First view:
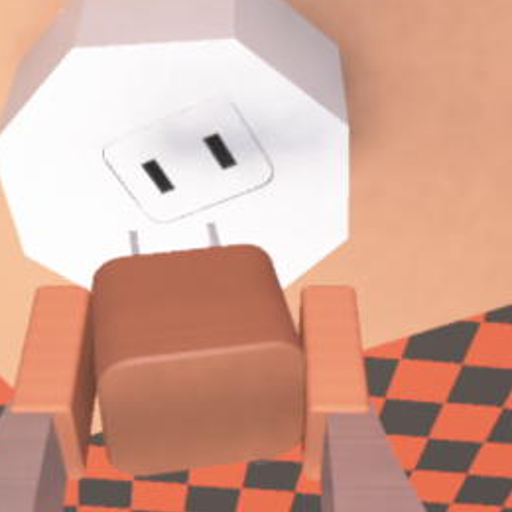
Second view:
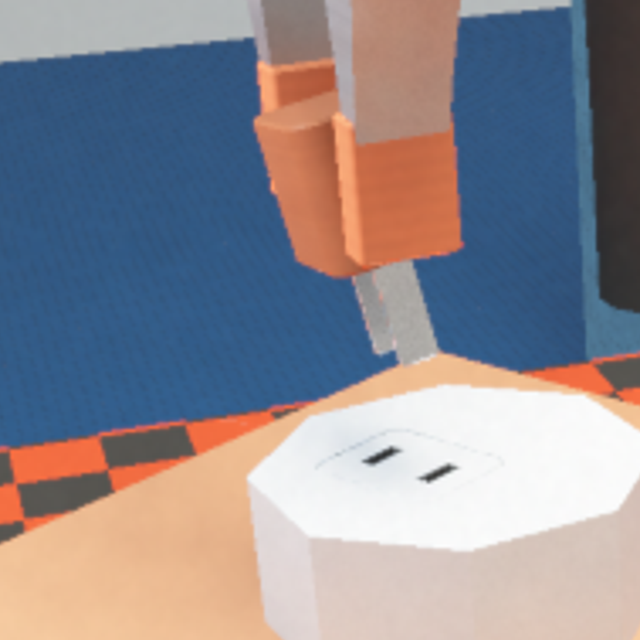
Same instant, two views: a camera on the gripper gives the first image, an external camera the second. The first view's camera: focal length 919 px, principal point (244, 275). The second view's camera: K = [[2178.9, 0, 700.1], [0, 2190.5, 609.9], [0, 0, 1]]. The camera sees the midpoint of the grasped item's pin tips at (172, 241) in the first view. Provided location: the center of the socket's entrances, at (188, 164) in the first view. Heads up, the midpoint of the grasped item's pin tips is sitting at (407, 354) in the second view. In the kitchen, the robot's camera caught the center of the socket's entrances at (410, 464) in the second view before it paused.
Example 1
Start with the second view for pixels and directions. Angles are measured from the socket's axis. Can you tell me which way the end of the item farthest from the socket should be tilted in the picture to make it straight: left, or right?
Right
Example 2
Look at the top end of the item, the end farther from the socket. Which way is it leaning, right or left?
Left
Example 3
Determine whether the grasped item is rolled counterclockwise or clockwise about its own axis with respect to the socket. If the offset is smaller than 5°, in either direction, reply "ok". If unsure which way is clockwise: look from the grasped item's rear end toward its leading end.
Clockwise
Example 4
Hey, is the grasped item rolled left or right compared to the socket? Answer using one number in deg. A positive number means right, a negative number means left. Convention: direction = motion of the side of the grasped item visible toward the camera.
-27
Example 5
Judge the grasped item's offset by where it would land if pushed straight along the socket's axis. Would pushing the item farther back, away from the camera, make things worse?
No
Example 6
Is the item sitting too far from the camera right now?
No
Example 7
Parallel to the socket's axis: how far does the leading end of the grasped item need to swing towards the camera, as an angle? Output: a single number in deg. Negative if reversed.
-6
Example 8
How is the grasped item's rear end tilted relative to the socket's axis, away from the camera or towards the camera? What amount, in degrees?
Away, 6°
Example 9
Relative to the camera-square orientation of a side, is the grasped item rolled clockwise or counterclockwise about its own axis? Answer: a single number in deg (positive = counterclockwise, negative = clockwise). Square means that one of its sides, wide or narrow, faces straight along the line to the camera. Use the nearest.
15
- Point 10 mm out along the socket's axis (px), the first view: (186, 200)
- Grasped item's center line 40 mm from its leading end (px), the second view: (332, 110)
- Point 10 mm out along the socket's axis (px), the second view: (405, 408)
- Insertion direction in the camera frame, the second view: [0.02, 0.88, 0.47]
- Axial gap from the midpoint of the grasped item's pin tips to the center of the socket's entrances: 19.8 mm
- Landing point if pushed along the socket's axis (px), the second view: (417, 467)
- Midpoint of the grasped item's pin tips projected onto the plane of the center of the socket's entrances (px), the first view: (178, 166)
